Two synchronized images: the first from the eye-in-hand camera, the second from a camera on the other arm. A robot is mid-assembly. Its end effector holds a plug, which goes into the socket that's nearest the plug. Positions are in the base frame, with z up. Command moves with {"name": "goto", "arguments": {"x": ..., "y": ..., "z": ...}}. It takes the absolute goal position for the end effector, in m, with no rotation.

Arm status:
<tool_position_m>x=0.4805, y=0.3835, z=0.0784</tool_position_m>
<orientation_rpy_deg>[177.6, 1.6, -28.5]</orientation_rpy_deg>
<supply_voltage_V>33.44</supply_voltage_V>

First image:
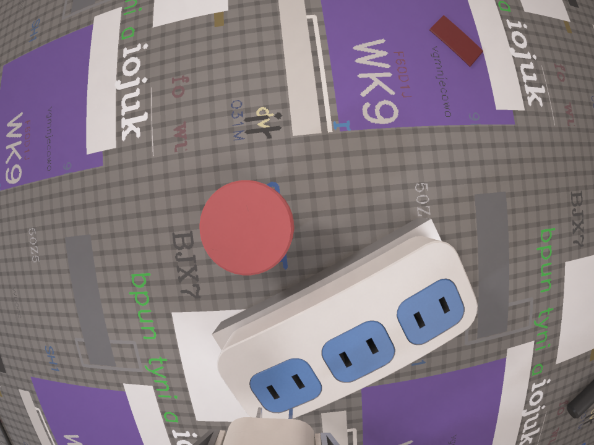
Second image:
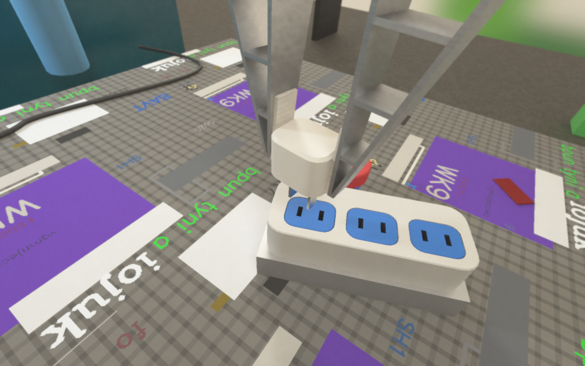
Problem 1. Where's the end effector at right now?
x=0.4805, y=0.3835, z=0.0784

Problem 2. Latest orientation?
[177.6, 1.6, -28.5]

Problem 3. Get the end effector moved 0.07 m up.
{"name": "goto", "arguments": {"x": 0.4805, "y": 0.3835, "z": 0.1484}}
